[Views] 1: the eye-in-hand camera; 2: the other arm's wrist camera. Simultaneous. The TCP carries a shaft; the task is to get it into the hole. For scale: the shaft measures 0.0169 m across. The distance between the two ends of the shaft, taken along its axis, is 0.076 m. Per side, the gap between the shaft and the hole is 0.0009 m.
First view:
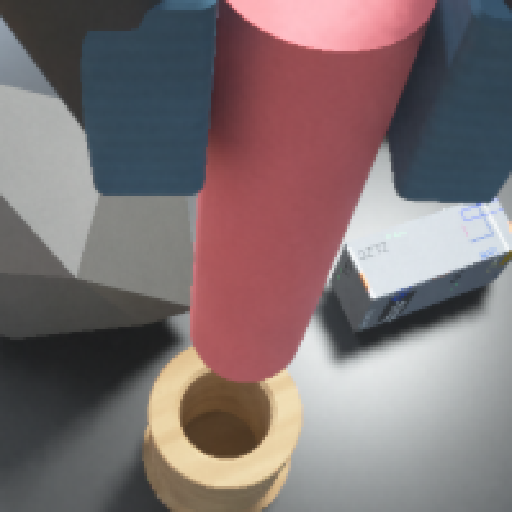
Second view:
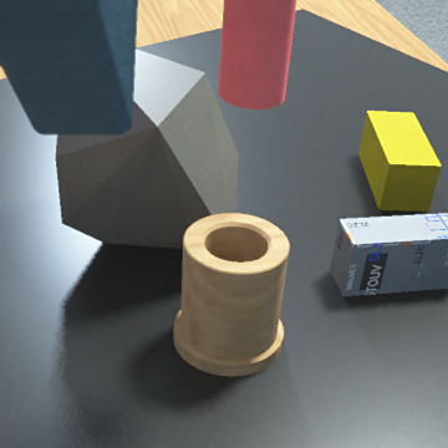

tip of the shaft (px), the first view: [246, 329]
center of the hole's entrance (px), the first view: [225, 412]
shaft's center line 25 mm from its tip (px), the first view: [262, 256]
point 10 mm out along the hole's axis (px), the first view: [229, 398]
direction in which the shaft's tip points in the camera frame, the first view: [0.00, 0.26, 0.97]
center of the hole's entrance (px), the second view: [236, 241]
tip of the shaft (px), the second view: [251, 94]
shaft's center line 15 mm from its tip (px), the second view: [257, 34]
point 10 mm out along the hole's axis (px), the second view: [239, 211]
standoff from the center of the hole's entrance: 44.1 mm
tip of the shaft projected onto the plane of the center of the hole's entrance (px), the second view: [238, 240]
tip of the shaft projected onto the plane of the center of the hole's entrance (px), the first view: [227, 409]

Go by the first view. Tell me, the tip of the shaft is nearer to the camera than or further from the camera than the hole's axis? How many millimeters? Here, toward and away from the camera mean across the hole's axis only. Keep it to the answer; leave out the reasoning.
0.7 mm further

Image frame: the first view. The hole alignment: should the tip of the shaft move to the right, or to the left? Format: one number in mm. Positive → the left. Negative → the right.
+0.2

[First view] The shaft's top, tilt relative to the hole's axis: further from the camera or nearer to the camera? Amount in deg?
0 degrees

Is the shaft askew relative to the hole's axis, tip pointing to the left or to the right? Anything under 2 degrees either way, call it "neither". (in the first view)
neither
